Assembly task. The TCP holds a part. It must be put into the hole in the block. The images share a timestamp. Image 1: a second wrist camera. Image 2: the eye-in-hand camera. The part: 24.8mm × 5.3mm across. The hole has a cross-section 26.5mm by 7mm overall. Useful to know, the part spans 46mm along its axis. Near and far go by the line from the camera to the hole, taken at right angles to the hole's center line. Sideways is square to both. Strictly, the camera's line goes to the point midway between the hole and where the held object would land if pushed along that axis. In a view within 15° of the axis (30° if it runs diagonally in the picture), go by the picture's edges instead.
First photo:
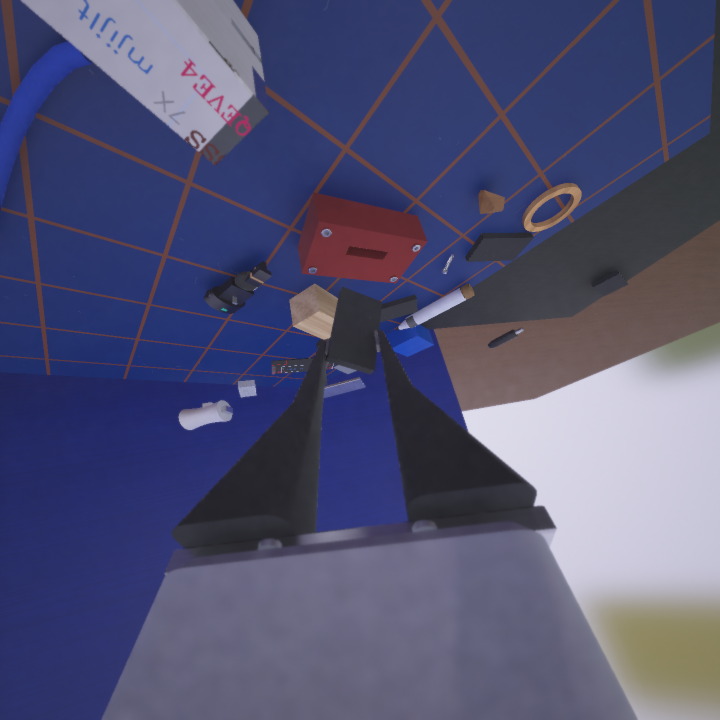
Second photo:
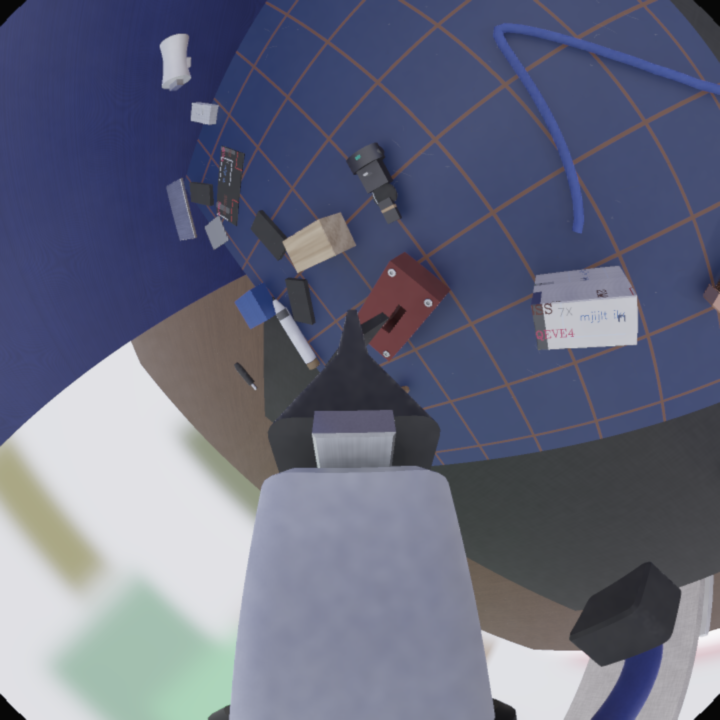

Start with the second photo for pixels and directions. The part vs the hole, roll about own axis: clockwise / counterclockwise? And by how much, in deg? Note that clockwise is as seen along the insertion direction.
0°

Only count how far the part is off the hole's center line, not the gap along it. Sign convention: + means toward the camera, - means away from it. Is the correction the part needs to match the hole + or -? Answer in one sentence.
The correction is -.

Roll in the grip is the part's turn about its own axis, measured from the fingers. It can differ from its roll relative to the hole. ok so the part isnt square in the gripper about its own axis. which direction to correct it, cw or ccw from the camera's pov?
ccw

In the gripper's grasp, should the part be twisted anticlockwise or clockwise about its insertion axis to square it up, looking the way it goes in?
Anticlockwise

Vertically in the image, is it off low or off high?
High

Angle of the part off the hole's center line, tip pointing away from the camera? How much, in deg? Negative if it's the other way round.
20

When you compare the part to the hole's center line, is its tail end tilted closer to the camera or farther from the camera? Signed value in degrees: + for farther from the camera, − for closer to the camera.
-20
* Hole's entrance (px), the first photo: (367, 253)
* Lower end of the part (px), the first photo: (360, 296)
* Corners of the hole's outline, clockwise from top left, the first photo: (349, 246), (387, 252), (382, 260), (345, 254)
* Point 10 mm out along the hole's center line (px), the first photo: (370, 266)
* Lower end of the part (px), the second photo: (374, 329)
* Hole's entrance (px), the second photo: (393, 319)
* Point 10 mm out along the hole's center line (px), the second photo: (386, 326)
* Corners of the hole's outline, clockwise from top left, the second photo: (398, 304), (406, 310), (388, 333), (381, 327)
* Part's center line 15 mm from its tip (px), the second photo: (365, 336)
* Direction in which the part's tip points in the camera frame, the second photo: [0.38, -0.32, 0.87]
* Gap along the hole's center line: 32 mm
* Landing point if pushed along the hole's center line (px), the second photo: (397, 308)
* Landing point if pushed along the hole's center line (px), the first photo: (350, 254)
